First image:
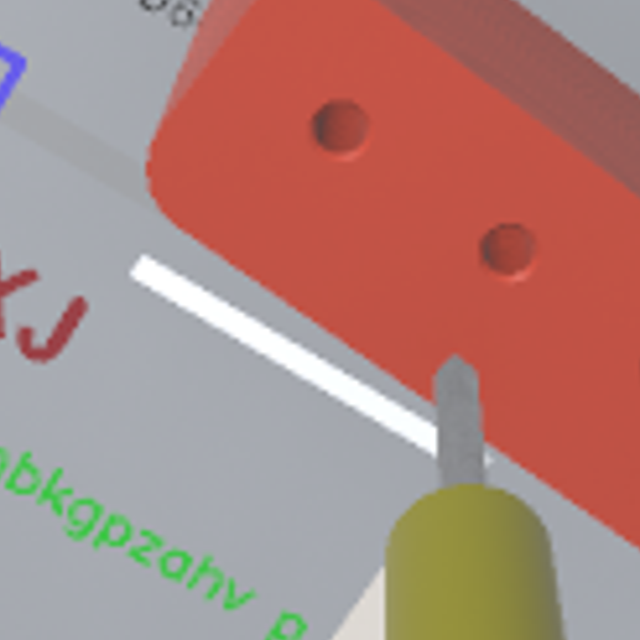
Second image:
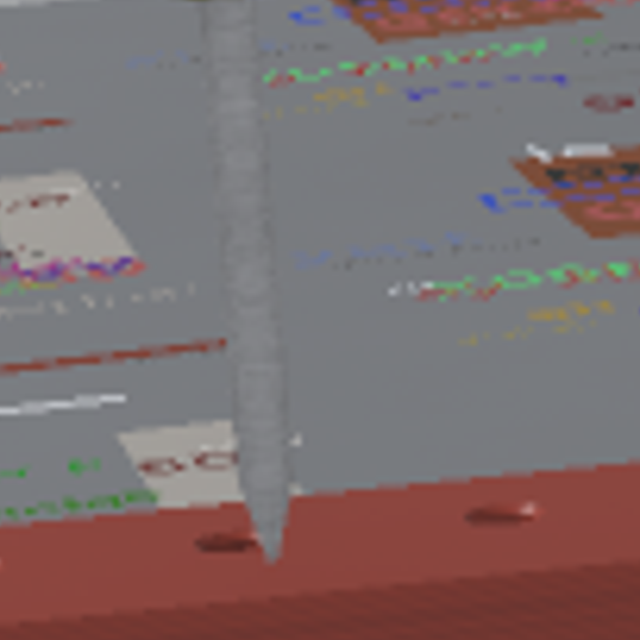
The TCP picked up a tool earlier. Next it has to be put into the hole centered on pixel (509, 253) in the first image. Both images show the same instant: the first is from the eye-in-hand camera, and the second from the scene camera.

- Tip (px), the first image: (454, 357)
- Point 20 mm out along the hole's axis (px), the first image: (519, 332)
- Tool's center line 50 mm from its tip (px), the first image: (473, 622)
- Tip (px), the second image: (272, 561)
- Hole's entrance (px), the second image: (233, 541)
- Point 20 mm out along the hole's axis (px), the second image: (208, 253)
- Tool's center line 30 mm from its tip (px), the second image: (236, 116)
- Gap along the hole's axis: 1.0 mm
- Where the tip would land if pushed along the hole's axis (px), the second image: (273, 576)
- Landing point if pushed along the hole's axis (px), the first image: (454, 353)

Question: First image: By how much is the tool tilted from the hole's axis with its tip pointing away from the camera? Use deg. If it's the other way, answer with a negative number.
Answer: 0

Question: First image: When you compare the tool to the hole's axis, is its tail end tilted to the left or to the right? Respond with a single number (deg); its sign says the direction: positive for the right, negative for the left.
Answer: 0

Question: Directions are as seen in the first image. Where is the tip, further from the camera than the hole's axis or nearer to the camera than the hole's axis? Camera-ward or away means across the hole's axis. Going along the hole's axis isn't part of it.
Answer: Further

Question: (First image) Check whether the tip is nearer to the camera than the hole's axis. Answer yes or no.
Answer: No

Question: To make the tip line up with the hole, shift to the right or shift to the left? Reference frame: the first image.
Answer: Right
